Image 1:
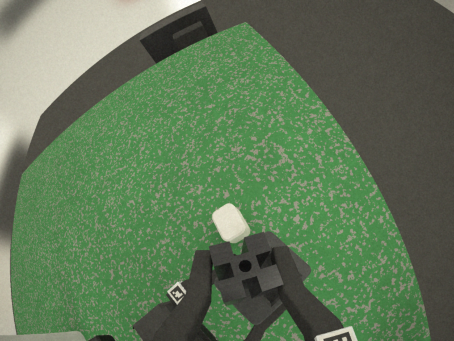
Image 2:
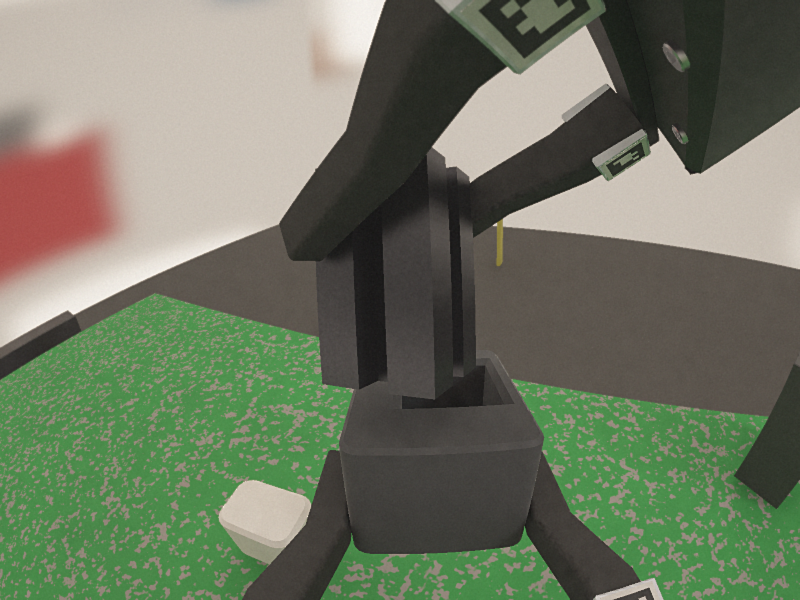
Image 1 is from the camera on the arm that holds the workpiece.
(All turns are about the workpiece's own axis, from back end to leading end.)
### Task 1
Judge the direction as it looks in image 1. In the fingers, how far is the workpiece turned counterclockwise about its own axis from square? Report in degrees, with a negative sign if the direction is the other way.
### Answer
+13.5
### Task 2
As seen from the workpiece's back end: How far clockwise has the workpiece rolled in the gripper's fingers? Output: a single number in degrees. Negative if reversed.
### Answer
-13.5
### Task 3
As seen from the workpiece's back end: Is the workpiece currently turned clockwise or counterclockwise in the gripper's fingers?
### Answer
Counterclockwise
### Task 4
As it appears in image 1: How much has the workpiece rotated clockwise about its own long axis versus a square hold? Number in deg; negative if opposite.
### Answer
-13.5
